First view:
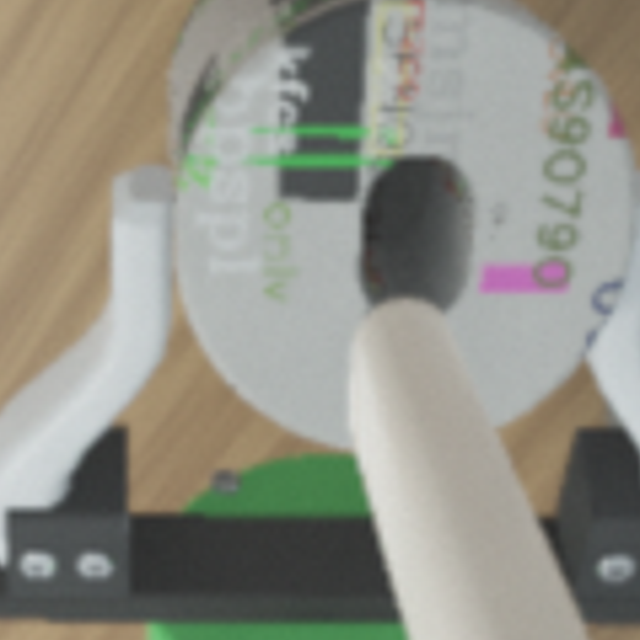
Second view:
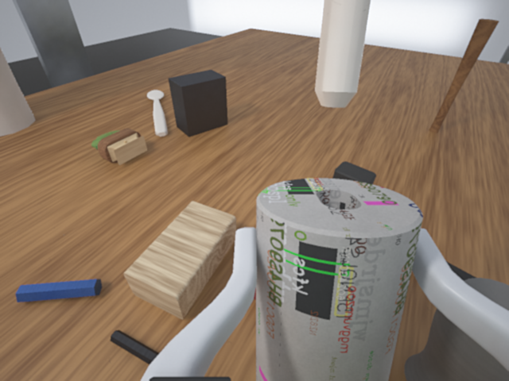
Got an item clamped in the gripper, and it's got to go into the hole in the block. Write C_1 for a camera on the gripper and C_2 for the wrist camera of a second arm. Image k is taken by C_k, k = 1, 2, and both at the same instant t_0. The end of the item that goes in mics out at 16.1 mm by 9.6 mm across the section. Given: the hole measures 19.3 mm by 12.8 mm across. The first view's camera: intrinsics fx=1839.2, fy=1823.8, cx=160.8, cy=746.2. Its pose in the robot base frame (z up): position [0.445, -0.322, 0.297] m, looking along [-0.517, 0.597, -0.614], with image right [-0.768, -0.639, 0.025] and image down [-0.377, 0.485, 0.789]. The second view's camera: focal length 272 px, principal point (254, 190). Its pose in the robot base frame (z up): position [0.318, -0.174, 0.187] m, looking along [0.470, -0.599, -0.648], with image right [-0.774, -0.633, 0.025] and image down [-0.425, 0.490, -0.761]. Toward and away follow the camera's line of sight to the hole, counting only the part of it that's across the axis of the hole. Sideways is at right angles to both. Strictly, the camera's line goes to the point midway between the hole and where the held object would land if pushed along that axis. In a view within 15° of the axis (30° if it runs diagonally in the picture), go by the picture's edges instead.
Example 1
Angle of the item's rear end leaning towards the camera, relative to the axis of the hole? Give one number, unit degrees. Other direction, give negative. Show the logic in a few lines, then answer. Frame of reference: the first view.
Leading end at (394, 363)
50 mm back along its center line: (481, 604)
If it were straight, that would be at (468, 571)
The difference has a component of 35.2 px further from the camera
At about 11.61 px/mm, that's 35.2 / 11.61 = 3.0 mm
Its rear end leans asin(3.0 / 50) = 3° that way, so its leading end points nearer to the camera
Final answer: -3

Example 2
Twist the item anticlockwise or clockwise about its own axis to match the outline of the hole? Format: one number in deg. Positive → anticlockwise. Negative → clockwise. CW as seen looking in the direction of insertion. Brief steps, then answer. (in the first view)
Across its leading end, its midline runs from (365, 363) to (422, 363)
Matched to the hole, that would run from (365, 363) to (422, 363)
So it's rolled about 0°
Final answer: 0

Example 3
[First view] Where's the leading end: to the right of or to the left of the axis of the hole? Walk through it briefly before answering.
Leading end at (394, 363), hole at (416, 240)
Gap along the axis ≈ 29.8 mm
Pushed straight in, it lands at (364, 280)
Its miss has a component of 63.3 px to the left
Scale that way ≈ 9.06 px/mm
Offset = 63.3 / 9.06 = 7.0 mm
Final answer: left

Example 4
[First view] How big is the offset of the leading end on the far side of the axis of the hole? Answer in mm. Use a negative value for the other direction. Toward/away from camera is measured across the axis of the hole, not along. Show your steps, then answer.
The first view: leading end at (394, 363), hole at (416, 240)
The second view: leading end at (332, 106), hole at (337, 198)
Let g be the gap along the axis, d the offset away from the first view's camera, and s the offset to the right in the first view
s ≈ -7.0 mm
In the first view it looks 9.7 mm out along the axis: 0.28 g + 0.96 d + 0.05 s = 9.7
In the second view it looks 26.1 mm out along the axis: 0.94 g - 0.24 d + 0.23 s = 26.1
Solving: g = 29.9 mm, d = 1.7 mm
Final answer: +1.7
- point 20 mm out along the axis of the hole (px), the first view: (440, 291)
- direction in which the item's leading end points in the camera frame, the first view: [-0.03, -0.55, 0.84]
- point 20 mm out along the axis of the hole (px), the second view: (343, 138)
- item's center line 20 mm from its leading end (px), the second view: (342, 25)
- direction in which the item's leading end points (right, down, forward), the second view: [-0.02, 0.93, 0.37]
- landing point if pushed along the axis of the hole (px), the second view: (324, 203)
